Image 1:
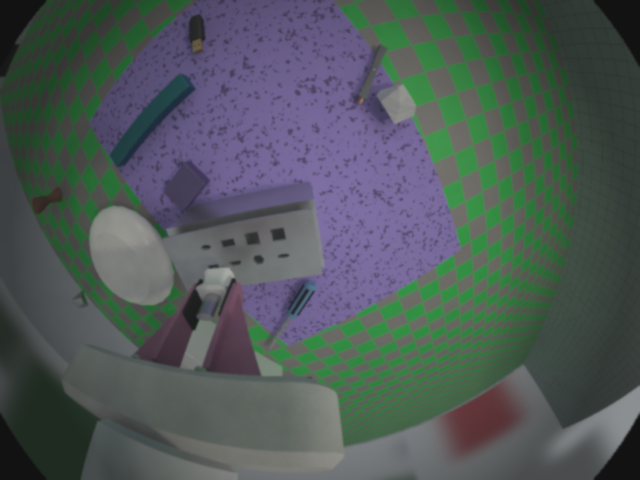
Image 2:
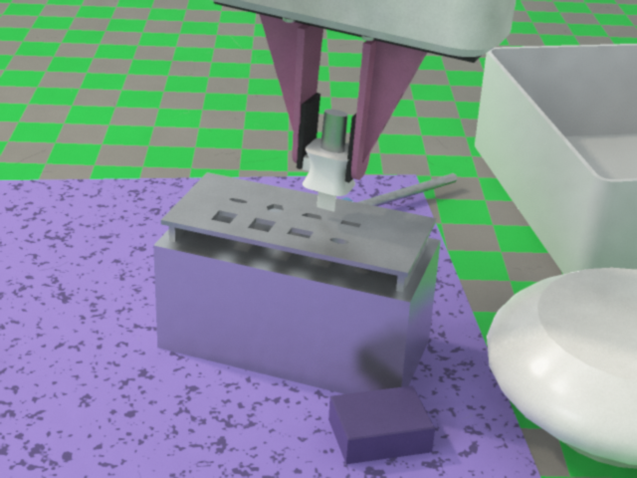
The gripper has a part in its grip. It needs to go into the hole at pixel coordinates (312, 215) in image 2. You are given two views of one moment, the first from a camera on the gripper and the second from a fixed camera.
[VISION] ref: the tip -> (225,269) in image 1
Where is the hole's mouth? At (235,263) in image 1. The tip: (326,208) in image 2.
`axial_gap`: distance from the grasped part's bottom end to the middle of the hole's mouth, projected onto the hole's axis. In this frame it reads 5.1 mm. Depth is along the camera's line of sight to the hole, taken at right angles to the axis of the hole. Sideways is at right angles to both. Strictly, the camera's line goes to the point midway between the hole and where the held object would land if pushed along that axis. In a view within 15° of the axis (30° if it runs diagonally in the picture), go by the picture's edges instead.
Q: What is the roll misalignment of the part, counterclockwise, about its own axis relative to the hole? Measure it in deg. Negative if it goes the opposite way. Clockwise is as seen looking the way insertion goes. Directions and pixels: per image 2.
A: -3

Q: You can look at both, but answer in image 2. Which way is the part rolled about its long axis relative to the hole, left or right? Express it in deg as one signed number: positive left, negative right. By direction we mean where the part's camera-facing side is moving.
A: +3

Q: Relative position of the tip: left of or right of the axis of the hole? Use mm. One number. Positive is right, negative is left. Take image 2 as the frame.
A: +6.1

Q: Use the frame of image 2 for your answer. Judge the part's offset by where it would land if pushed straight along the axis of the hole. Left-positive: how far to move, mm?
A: 6.1 mm

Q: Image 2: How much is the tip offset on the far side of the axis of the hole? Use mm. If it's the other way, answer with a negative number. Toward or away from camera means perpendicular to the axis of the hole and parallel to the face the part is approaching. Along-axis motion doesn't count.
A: -1.5

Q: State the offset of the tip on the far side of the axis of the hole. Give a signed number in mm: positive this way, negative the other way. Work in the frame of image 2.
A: -1.5

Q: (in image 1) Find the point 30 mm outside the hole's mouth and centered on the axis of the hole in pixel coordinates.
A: (224,290)

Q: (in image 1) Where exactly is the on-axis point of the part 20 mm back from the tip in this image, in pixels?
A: (217,287)

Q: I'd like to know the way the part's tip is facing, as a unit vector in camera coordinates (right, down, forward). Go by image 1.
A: [-0.06, -0.48, 0.87]

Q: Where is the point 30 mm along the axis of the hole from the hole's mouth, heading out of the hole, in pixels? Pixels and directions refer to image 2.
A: (315,155)

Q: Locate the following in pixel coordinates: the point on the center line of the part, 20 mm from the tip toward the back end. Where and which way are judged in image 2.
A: (330,167)

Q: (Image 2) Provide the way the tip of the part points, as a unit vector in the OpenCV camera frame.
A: [-0.08, 0.87, 0.49]

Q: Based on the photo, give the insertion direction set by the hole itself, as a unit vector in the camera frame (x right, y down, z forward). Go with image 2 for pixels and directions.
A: [-0.04, 0.86, 0.51]

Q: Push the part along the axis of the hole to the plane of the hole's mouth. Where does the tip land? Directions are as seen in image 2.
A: (326,218)

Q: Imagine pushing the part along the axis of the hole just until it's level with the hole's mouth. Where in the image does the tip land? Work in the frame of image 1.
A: (227,265)
